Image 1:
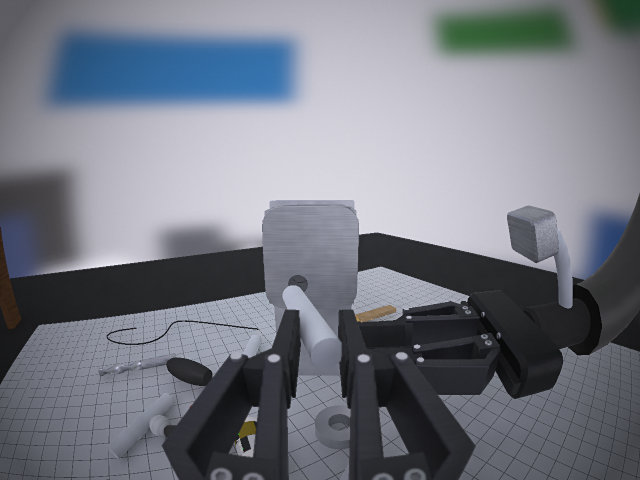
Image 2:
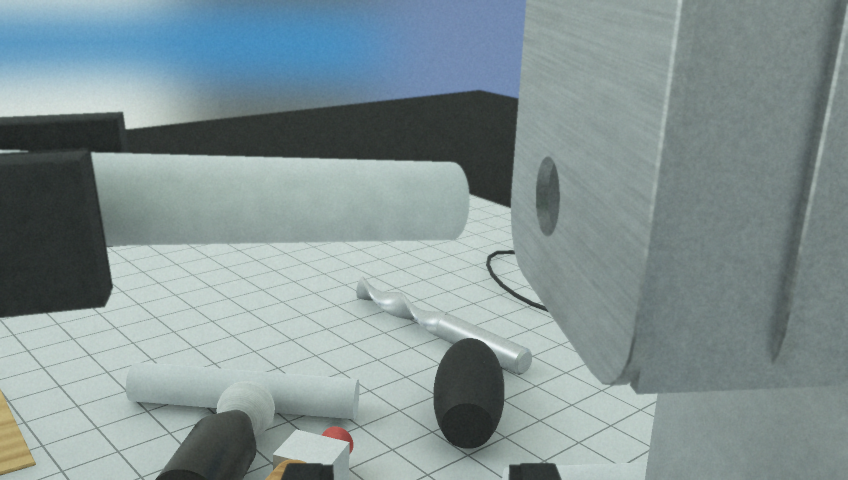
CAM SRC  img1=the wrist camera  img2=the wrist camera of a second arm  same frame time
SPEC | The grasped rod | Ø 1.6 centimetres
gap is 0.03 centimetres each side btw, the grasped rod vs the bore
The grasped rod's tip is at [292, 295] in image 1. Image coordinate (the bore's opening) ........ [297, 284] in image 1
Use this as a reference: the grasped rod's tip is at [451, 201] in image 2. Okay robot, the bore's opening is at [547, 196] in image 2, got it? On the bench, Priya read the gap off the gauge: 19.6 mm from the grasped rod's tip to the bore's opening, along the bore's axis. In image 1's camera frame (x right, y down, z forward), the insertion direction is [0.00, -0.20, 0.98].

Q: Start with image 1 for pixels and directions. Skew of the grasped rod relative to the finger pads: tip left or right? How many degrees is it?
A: Left, 15°
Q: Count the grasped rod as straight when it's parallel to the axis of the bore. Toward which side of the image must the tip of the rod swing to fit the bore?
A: Right
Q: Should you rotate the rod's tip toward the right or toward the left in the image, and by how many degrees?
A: Toward the right, 14°
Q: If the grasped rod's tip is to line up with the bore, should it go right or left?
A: Right
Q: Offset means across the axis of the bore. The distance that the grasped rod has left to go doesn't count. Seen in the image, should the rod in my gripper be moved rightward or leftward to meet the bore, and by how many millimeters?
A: Rightward, 2 mm
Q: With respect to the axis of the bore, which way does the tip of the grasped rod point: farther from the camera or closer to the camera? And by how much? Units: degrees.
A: Farther, 9°
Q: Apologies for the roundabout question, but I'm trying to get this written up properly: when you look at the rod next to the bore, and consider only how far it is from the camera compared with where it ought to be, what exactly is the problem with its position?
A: It's too far from the camera
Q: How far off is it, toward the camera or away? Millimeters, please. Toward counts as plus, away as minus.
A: -2 mm
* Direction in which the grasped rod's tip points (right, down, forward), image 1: [-0.26, -0.10, 0.96]
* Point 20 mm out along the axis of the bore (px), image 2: [451, 197]
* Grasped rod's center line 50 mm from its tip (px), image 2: [203, 200]
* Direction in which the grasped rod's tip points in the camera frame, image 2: [0.90, -0.02, 0.43]
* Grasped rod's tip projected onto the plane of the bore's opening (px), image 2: [543, 200]
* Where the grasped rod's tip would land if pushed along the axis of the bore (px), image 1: [295, 286]
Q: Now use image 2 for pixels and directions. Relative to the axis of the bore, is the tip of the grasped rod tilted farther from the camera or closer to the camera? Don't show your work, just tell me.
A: Farther
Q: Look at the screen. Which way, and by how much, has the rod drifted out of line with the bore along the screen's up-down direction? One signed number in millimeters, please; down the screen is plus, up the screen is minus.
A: +1 mm
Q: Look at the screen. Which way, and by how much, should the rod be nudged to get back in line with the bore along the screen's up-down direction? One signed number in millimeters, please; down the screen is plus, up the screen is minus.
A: -1 mm
